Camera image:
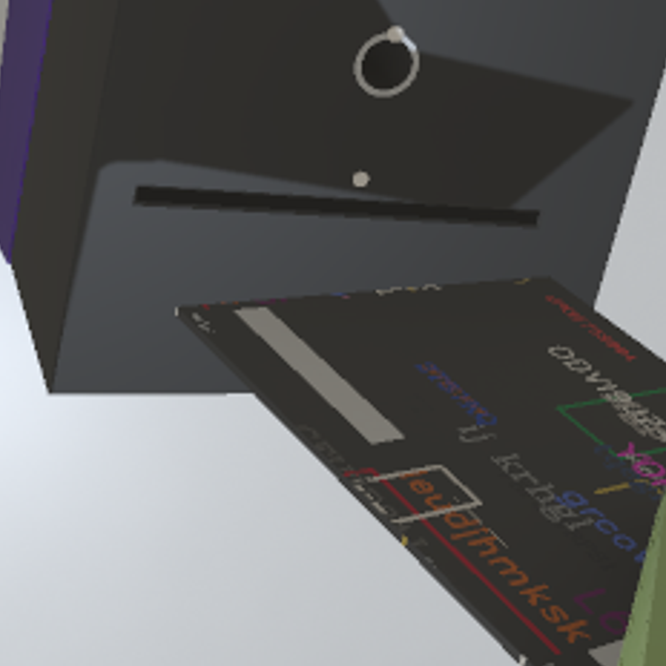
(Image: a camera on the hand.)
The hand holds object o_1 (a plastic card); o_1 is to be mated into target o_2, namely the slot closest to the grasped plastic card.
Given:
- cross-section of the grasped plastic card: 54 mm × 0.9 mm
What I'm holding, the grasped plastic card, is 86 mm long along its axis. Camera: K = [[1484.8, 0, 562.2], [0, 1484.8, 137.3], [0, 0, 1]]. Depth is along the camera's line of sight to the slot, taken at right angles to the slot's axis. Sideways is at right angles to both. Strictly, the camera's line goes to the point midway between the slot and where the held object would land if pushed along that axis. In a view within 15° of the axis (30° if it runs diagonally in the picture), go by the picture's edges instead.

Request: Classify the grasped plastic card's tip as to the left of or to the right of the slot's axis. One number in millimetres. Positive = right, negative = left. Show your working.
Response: Tip at (381, 292), slot at (353, 208)
Gap along the axis ≈ 20.7 mm
Pushed straight in, it lands at (327, 216)
Its miss has a component of 25.4 px left
Scale that way ≈ 7.89 px/mm
Offset = 25.4 / 7.89 = 3.2 mm
So: -3.2
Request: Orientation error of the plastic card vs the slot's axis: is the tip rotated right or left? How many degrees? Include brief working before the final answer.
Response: Tip at (381, 292)
30 mm back along its center line: (546, 430)
If it were straight, that would be at (482, 433)
The difference has a component of 53.7 px right
At about 9.94 px/mm, that's 53.7 / 9.94 = 5.4 mm
Its tail end leans asin(5.4 / 30) = 10° that way, so its tip points left
So: left, 10°
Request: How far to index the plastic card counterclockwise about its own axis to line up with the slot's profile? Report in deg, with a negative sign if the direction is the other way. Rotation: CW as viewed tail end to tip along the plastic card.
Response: 2
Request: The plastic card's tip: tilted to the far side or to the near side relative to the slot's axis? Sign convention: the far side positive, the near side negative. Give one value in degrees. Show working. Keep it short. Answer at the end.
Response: Tip at (381, 292)
30 mm back along its center line: (546, 430)
If it were straight, that would be at (482, 433)
The difference has a component of 43.4 px to the far side
At about 7.32 px/mm, that's 43.4 / 7.32 = 5.9 mm
Its tail end leans asin(5.9 / 30) = 11° that way, so its tip points to the near side
So: -11
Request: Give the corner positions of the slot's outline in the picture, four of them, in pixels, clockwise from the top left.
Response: (143, 188), (538, 212), (534, 225), (140, 202)
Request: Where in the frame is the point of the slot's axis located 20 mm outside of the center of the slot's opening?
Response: (407, 280)
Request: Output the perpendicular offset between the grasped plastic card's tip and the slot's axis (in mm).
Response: 3.5 mm
